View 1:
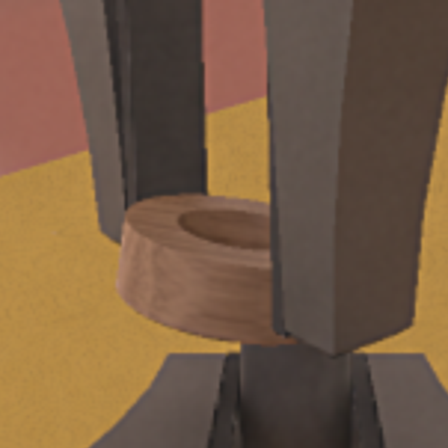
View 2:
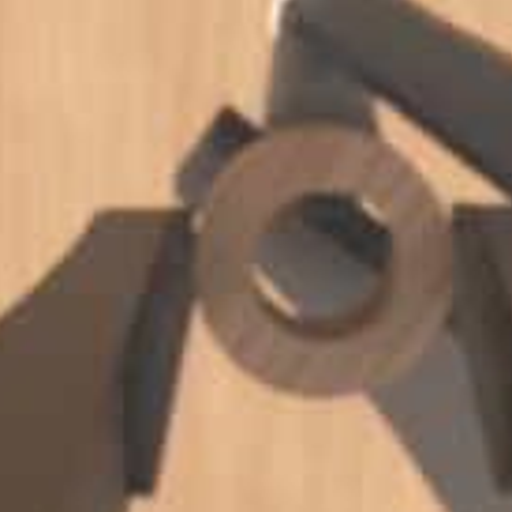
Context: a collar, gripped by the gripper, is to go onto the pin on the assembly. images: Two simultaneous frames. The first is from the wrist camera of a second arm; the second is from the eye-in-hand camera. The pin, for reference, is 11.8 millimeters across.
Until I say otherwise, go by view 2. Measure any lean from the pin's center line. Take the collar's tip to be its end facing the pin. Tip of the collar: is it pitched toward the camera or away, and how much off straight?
Away, 8.5°

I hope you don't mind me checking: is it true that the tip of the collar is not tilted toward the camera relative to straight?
Yes

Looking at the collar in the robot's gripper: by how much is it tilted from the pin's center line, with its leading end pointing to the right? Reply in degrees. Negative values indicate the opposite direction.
-3.6

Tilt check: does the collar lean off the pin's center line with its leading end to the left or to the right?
Left

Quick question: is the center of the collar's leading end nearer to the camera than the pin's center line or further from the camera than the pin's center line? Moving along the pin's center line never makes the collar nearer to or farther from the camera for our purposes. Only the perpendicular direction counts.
Further
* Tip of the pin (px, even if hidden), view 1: (296, 298)
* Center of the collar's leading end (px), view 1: (232, 298)
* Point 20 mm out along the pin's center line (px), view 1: (296, 109)
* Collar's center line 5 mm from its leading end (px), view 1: (239, 250)
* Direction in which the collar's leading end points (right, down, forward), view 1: [-0.15, 0.97, 0.18]
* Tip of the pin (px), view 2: (320, 157)
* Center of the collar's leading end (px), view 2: (320, 247)
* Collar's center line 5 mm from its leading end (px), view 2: (324, 260)
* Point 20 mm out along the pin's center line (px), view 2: (321, 237)
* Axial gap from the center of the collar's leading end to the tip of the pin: 1.9 mm
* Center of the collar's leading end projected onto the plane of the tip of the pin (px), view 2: (320, 239)
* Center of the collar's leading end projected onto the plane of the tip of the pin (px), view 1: (232, 317)
